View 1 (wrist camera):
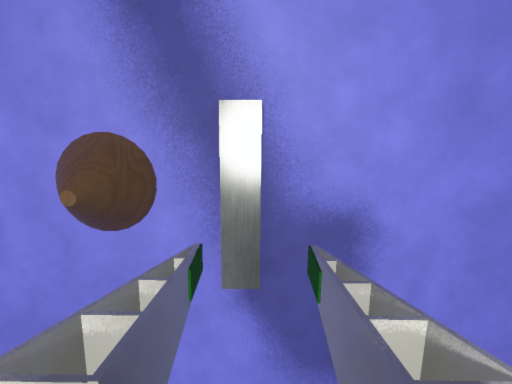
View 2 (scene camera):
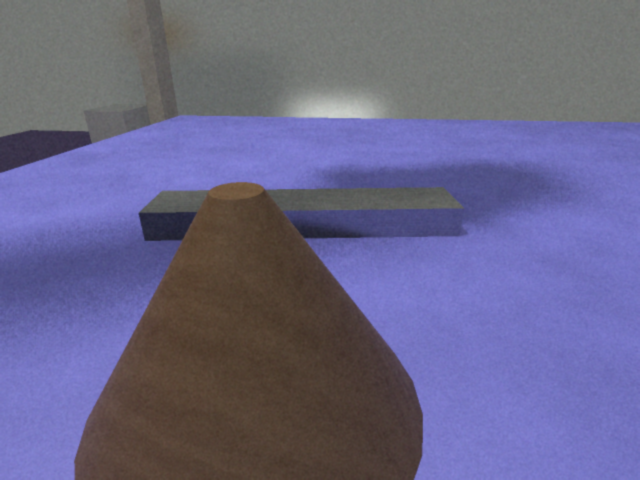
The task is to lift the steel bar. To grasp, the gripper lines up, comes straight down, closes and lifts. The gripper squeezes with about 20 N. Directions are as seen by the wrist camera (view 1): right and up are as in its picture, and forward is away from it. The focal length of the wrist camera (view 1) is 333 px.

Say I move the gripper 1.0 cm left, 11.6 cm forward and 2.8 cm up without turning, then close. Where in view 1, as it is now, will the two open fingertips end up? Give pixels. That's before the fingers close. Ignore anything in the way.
(214, 190) and (271, 191)

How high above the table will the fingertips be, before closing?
1.5 cm

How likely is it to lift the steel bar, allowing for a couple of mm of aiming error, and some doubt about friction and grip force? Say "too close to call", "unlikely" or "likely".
too close to call
